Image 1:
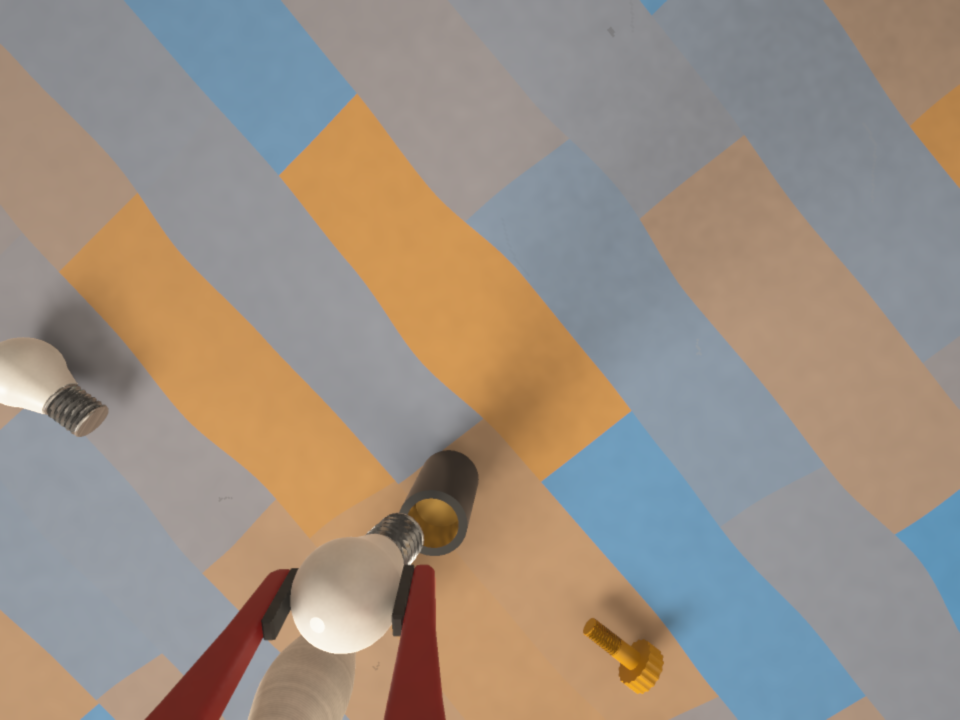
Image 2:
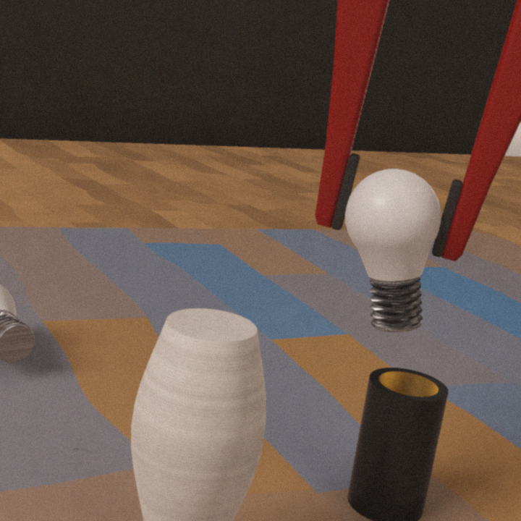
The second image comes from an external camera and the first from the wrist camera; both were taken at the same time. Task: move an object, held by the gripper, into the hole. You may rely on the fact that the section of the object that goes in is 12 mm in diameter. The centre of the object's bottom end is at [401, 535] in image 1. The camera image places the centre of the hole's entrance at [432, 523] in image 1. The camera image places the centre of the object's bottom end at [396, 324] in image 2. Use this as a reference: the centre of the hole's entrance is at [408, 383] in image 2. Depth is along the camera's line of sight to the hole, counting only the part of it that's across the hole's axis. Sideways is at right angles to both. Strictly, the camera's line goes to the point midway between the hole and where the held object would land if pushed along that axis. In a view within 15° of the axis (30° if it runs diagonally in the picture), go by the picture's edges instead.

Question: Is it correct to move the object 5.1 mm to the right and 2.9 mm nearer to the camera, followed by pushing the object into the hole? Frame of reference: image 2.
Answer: No. Tilt the object's tail end 12° to the right, pivoting on its leading end. Then make that move, and guide it straight in.
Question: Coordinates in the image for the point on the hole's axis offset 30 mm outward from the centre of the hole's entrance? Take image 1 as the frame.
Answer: [407, 588]
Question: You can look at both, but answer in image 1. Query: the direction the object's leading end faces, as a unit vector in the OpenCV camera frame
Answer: [0.30, -0.17, 0.94]
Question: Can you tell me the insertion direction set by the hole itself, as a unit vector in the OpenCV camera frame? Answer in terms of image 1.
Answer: [0.09, -0.17, 0.98]
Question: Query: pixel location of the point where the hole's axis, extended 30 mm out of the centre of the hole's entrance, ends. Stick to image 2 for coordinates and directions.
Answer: [433, 258]
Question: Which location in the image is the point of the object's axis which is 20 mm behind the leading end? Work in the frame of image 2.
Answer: [393, 239]
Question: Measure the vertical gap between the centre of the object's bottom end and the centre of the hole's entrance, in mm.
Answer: 12.4
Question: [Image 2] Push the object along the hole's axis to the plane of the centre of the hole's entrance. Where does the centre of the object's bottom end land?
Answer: [387, 374]
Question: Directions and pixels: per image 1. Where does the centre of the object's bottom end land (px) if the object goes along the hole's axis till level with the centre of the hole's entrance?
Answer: [412, 512]
